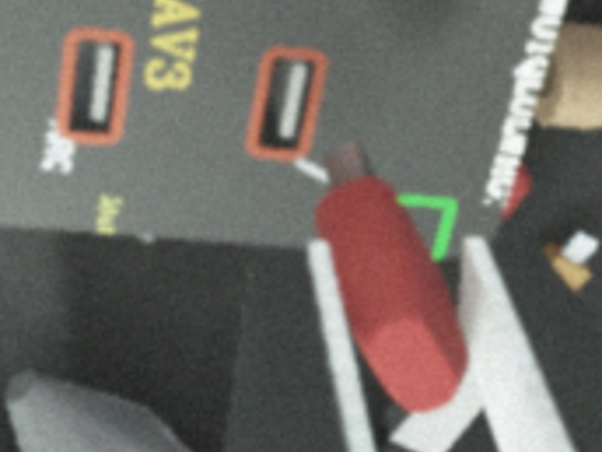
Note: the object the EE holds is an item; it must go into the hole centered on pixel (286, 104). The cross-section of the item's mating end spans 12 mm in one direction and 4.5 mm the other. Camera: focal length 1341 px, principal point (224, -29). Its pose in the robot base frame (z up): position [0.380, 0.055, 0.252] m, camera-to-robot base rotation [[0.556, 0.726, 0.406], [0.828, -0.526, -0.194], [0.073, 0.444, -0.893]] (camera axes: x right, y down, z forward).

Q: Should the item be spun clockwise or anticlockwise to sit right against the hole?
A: clockwise
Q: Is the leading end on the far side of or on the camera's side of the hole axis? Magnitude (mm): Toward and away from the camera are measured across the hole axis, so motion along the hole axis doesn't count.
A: 6.6 mm to the far side
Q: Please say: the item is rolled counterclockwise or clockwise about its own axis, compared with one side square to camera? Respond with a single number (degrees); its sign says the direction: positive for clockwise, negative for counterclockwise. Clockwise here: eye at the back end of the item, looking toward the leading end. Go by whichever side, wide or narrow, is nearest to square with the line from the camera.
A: -11.9
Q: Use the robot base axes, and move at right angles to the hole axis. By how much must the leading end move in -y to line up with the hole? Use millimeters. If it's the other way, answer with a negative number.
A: 3.4
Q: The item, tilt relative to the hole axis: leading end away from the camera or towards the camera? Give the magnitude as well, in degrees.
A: 4.7° away
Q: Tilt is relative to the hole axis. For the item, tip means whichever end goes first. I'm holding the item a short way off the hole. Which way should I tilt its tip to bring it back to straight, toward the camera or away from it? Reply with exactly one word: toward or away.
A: toward
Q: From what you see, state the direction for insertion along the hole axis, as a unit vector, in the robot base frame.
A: [0.00, 0.00, -1.00]
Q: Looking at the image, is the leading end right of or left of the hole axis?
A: right
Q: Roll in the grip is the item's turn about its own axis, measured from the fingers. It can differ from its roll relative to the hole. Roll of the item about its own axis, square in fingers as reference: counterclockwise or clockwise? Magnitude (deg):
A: 28.4° counterclockwise
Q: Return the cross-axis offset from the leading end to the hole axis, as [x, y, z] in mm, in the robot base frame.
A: [-8.3, -3.4, 0.0]
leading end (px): (361, 187)
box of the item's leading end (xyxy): [319, 137, 402, 235]
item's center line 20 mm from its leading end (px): (392, 292)
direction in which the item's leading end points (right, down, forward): [-0.06, -0.37, 0.93]
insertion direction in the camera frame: [-0.07, -0.44, 0.89]
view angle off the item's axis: 32.1°
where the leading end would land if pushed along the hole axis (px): (347, 137)
